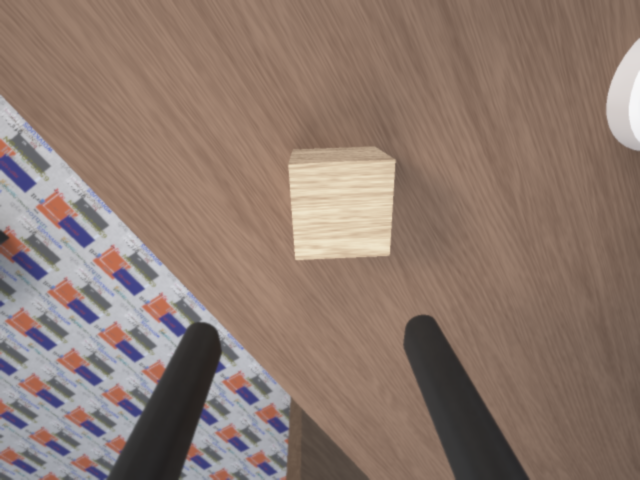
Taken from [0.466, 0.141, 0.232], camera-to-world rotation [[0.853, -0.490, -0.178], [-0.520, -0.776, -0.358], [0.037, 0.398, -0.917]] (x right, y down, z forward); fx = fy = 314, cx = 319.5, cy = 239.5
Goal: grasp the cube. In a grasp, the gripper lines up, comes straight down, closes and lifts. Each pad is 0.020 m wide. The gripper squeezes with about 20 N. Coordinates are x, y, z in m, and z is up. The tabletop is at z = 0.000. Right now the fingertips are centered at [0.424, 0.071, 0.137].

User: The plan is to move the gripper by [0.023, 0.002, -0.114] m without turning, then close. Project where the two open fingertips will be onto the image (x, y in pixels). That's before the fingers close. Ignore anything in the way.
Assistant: [286, 210] and [385, 208]

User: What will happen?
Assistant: It's held firmly, and lifts cleanly.

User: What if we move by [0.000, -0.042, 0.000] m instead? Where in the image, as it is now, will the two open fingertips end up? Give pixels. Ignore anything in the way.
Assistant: [284, 405] and [444, 398]

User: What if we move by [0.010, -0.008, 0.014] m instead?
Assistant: [250, 370] and [450, 362]

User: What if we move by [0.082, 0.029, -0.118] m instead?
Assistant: [341, 127] and [447, 125]

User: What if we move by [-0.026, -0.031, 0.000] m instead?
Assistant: [219, 413] and [380, 407]
